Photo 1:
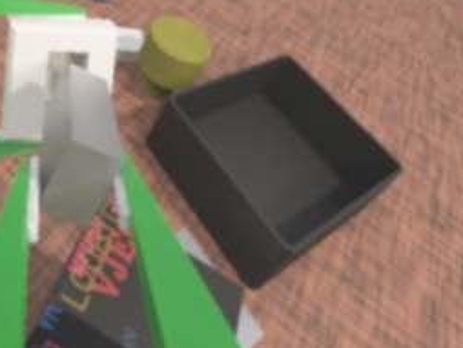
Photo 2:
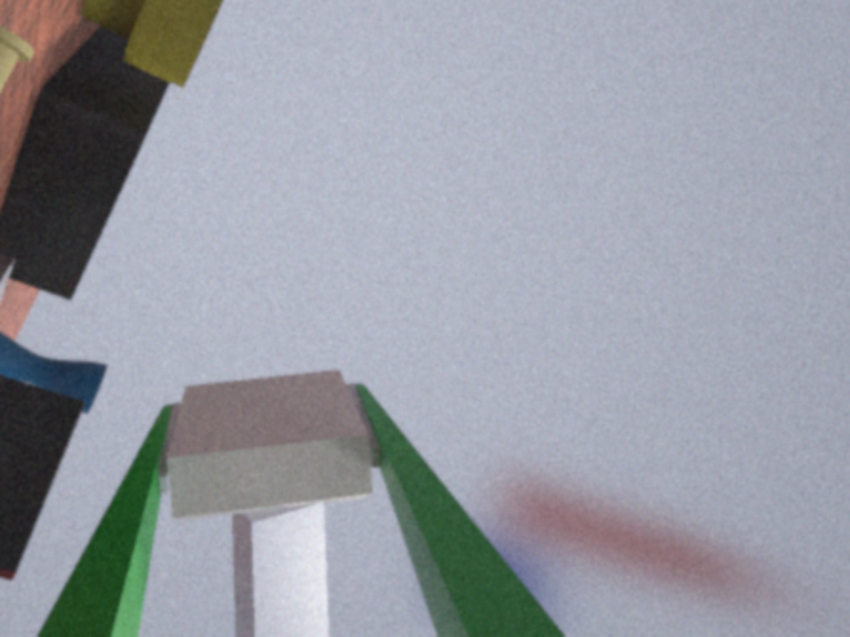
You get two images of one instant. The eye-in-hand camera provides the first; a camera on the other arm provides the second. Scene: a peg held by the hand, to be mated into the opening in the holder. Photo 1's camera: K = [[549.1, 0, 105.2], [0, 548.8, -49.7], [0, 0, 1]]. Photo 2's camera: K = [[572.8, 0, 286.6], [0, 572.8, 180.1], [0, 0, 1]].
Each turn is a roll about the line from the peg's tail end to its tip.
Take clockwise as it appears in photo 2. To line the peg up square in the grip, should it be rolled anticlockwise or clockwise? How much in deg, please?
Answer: 31 degrees clockwise
